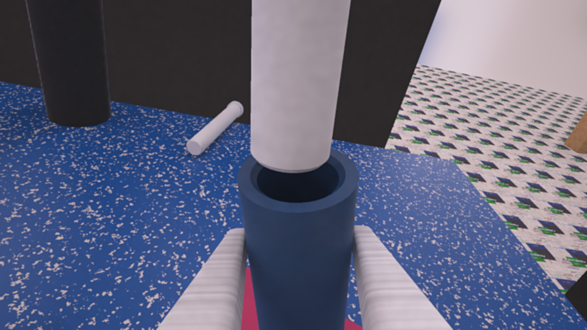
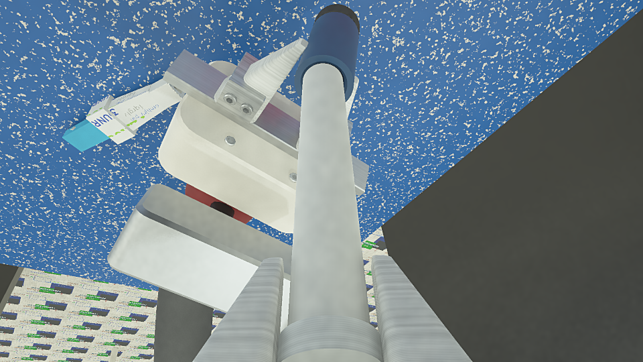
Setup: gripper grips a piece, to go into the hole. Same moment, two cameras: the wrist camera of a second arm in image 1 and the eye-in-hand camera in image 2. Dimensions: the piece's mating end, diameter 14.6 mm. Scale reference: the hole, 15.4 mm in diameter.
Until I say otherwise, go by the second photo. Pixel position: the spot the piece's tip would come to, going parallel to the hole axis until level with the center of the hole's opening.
(323, 78)

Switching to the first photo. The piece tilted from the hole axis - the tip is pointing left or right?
left

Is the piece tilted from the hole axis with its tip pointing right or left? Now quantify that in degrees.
left, 6°

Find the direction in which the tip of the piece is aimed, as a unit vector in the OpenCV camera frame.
[-0.07, 0.87, 0.48]

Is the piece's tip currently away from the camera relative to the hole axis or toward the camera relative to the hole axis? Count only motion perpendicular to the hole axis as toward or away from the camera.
away

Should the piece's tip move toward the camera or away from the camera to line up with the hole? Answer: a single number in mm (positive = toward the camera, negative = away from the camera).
1.9

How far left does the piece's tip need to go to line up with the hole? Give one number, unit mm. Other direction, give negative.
-1.4

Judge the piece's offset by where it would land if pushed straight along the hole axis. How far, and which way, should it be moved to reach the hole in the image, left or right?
1.4 mm right

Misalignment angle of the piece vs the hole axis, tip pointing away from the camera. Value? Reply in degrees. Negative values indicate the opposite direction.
-4

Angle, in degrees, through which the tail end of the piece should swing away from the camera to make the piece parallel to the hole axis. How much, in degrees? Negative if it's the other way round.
-4

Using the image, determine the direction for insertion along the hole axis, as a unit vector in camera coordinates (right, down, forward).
[0.03, 0.83, 0.55]

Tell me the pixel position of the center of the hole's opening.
(297, 172)

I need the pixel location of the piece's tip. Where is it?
(289, 155)

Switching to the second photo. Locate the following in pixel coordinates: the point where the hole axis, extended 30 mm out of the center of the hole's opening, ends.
(313, 128)

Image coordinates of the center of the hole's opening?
(323, 83)

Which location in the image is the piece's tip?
(322, 81)

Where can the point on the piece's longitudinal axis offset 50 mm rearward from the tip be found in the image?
(325, 168)

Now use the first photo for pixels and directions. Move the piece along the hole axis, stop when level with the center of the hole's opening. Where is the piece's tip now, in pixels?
(290, 166)

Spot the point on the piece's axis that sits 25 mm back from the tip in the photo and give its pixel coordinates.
(300, 8)

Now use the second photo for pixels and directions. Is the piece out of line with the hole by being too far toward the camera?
Yes

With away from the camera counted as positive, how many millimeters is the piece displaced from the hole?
-2.3 mm

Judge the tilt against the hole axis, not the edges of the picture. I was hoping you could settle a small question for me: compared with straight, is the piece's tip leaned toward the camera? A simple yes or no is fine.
No
